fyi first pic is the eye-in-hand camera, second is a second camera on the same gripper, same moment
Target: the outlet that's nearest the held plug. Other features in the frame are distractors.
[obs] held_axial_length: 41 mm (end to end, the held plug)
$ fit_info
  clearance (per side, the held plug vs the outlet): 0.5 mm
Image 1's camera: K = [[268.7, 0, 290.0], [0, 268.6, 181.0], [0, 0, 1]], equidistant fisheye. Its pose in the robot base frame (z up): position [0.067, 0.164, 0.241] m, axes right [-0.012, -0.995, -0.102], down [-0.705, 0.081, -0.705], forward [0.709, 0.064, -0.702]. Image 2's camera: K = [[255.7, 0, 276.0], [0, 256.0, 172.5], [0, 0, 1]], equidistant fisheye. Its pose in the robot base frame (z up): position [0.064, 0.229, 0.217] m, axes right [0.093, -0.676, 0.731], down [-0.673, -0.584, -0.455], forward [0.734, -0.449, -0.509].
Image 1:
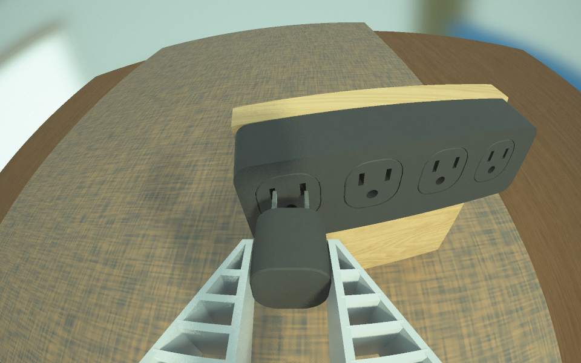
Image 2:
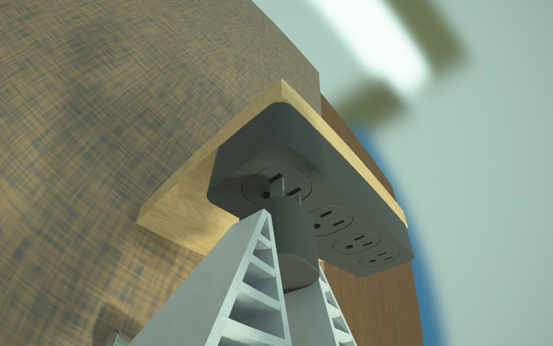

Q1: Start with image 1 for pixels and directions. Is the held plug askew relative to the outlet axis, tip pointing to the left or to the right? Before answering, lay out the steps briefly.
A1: Tip at (290,205)
30 mm back along its center line: (290,263)
If it were straight, that would be at (301,268)
The difference has a component of 9.9 px to the left
At about 2.86 px/mm, that's 9.9 / 2.86 = 3.5 mm
Its back end leans asin(3.5 / 30) = 7° that way, so its tip points to the right
=> Right

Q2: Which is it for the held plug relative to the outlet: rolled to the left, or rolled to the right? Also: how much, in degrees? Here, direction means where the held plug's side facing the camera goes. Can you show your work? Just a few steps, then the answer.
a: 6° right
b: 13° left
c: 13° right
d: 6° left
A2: Across its tip, its midline runs from (273,205) to (307,205)
Matched to the outlet, that would run from (273,206) to (307,203)
So it's rolled about 6° to the right
=> a

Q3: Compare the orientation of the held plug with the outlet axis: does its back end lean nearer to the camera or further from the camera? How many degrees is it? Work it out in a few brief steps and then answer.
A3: Tip at (290,205)
30 mm back along its center line: (290,263)
If it were straight, that would be at (301,268)
The difference has a component of 4.9 px nearer to the camera
At about 1.29 px/mm, that's 4.9 / 1.29 = 3.8 mm
Its back end leans asin(3.8 / 30) = 7° that way, so its tip points further from the camera
=> Nearer, 7°
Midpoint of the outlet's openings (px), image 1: (289,200)
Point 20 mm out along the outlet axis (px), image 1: (296,238)
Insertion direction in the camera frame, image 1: [-0.13, -0.69, 0.71]
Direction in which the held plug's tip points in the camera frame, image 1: [0.00, -0.61, 0.79]
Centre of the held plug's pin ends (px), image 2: (276,195)
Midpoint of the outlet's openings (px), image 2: (276,190)
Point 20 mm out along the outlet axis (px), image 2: (275,228)
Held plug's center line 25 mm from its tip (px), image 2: (276,240)
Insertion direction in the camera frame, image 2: [0.01, -0.74, 0.68]
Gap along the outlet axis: 3.1 mm
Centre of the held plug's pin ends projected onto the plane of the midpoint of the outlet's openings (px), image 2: (276,190)
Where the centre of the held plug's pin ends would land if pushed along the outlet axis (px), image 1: (289,200)

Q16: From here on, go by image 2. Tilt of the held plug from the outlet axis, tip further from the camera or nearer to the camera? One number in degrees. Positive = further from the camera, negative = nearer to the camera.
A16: 10

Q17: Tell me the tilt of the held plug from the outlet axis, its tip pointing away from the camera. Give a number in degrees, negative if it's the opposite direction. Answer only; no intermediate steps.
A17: 10
